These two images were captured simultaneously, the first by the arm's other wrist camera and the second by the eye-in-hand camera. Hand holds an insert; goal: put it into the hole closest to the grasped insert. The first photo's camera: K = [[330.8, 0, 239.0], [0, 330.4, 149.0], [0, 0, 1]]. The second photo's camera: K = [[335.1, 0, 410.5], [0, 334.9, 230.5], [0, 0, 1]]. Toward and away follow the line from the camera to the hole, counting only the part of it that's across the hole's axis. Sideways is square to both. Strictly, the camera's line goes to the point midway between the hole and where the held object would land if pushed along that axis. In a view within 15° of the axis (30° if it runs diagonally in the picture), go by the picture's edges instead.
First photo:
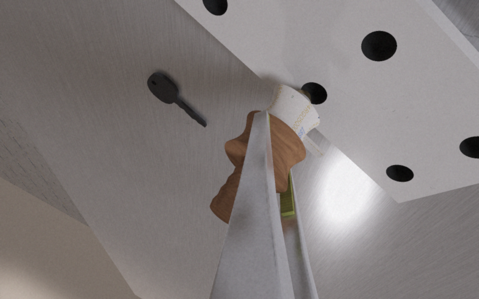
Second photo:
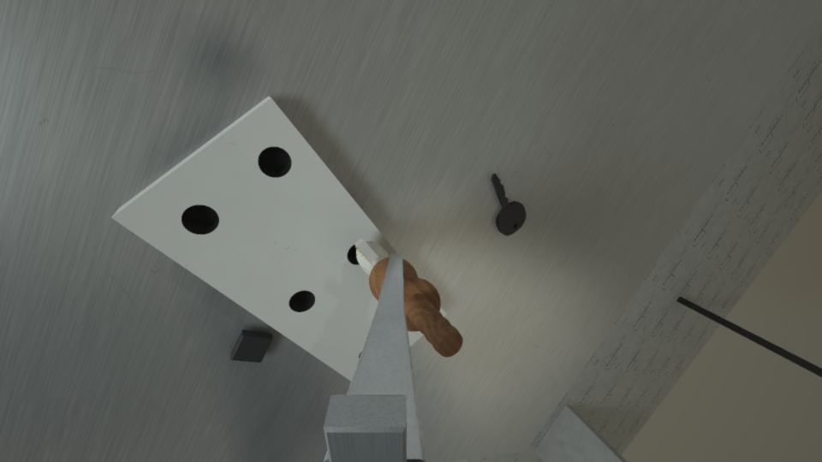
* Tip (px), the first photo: (304, 95)
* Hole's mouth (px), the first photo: (313, 93)
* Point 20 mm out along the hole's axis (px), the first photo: (300, 118)
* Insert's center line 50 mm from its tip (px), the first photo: (258, 163)
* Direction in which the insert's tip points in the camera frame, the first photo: [0.50, -0.68, 0.53]
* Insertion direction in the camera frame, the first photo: [0.44, -0.69, 0.57]
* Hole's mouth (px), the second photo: (359, 253)
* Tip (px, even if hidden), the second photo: (368, 253)
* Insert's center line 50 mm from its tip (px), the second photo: (412, 302)
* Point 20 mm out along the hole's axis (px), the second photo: (371, 271)
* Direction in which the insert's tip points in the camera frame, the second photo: [-0.50, -0.39, 0.78]
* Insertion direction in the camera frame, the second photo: [-0.44, -0.40, 0.81]
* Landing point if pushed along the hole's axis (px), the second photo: (367, 252)
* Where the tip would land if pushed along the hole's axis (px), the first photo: (304, 93)
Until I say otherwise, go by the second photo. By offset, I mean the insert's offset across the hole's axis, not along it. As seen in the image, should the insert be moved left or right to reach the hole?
Left
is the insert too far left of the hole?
no
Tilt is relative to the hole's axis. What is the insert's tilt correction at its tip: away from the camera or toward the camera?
The tip needs 2° away from the camera.
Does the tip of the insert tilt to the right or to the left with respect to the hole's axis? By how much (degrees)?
Left, 3 deg
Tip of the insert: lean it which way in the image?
Right
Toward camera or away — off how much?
2 mm away from the camera.
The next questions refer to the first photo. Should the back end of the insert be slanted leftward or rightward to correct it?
It should be slanted rightward.
